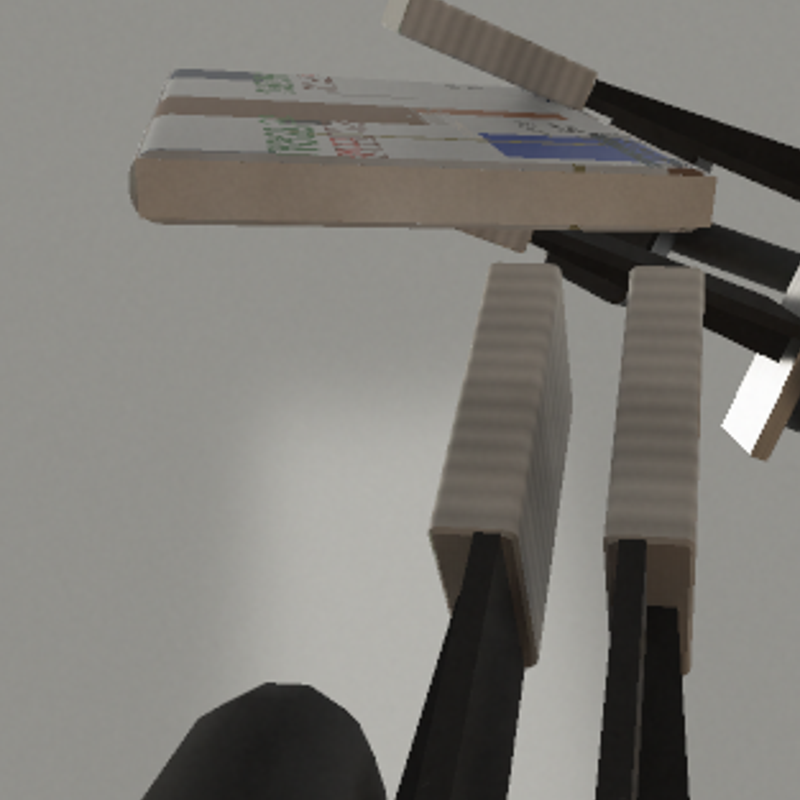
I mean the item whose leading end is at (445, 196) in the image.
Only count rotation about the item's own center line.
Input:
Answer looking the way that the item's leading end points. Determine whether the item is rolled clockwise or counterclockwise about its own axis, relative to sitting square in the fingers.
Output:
clockwise
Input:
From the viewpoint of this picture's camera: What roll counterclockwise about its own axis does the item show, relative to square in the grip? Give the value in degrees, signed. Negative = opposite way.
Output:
19
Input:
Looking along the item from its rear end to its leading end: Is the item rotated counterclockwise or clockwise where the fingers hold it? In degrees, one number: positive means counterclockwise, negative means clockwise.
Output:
-19
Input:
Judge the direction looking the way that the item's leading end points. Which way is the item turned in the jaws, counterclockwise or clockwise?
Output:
clockwise
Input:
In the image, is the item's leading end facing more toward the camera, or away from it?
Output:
toward
